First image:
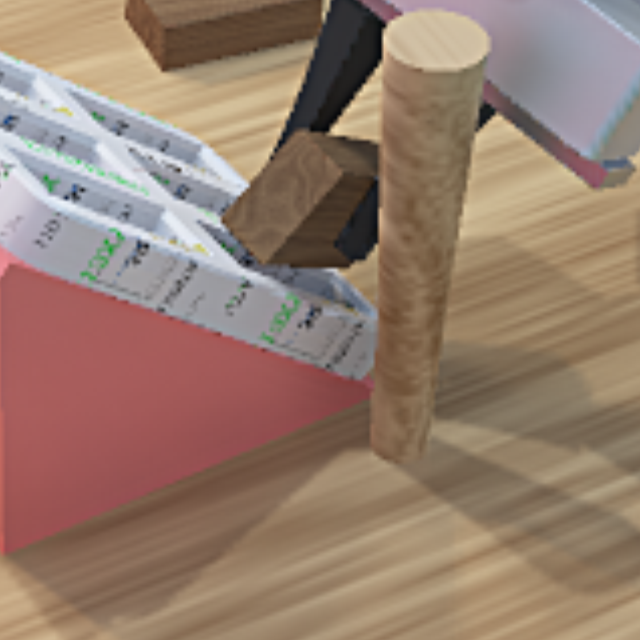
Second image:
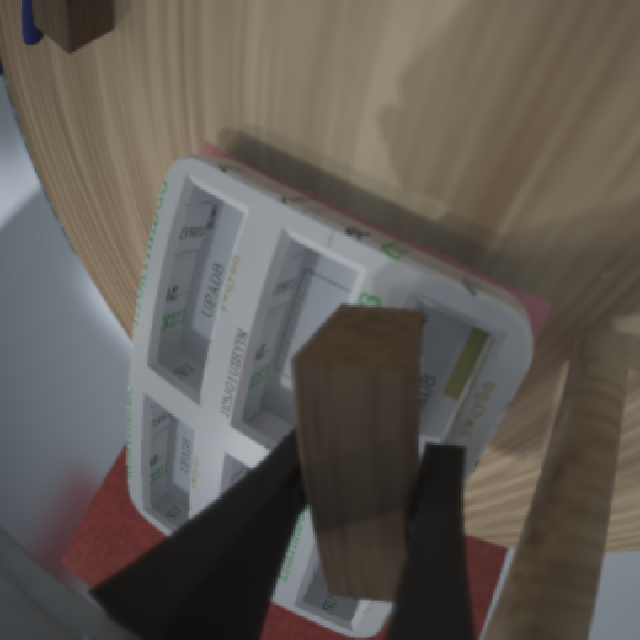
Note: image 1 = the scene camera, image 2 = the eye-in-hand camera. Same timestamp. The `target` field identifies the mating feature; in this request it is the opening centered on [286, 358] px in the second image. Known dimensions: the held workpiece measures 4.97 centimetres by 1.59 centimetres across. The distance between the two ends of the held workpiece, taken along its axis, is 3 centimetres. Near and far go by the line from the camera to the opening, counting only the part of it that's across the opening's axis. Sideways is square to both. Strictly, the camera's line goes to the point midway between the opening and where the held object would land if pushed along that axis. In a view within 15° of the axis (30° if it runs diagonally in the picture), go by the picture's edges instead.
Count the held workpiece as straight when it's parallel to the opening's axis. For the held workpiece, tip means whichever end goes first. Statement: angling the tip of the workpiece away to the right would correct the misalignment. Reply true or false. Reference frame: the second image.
true
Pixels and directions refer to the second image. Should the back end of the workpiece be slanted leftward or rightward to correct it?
It should be slanted leftward.
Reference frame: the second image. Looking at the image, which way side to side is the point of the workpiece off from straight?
Left
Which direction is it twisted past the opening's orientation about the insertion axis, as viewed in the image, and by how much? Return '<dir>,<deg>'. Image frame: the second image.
counterclockwise,19
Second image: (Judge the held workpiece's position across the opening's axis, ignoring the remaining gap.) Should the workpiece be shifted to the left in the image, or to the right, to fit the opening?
It should be shifted to the left.
